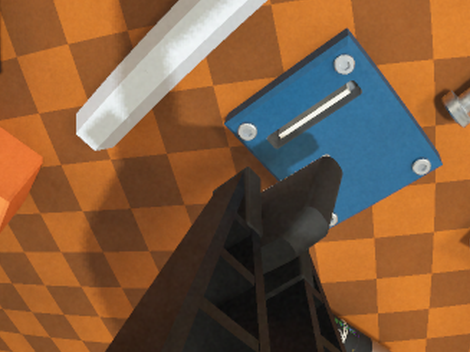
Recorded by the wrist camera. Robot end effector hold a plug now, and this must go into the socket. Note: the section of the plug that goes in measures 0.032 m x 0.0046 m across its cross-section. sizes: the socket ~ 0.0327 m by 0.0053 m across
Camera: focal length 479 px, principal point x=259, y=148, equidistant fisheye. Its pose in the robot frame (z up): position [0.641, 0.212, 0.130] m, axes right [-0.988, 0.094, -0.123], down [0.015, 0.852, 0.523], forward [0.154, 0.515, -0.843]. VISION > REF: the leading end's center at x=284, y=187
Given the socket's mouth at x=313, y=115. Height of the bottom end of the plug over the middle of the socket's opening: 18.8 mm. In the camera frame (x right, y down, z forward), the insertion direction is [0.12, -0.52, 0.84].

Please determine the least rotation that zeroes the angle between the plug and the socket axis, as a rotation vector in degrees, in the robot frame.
[-12, -7, 0]
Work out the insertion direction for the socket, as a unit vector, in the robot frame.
[0.00, 0.00, -1.00]
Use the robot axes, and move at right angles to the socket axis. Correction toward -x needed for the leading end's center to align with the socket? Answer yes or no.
Yes
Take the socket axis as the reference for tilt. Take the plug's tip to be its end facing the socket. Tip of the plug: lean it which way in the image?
Left
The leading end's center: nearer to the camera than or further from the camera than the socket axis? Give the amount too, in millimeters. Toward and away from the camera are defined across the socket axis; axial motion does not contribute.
Further, 13.3 mm
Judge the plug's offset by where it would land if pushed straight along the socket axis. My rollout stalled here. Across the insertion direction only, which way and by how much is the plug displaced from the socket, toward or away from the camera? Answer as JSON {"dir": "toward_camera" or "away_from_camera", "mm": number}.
{"dir": "away_from_camera", "mm": 13.3}
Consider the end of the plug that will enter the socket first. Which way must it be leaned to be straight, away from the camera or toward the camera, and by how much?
Toward the camera, 12°
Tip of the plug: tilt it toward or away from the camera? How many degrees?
Toward, 12°
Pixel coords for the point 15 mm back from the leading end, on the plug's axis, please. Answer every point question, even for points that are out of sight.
x=271, y=212
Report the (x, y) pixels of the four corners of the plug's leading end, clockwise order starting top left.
x=235, y=206, x=327, y=152, x=337, y=166, x=244, y=219
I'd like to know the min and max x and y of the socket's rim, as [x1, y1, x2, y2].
[265, 78, 363, 150]
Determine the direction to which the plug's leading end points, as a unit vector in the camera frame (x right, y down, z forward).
[0.25, -0.33, 0.91]
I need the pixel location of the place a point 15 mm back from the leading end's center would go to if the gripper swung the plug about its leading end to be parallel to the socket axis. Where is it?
x=279, y=223
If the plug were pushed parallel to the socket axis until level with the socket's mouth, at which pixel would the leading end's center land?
x=289, y=151
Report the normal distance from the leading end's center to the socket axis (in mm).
14.6 mm
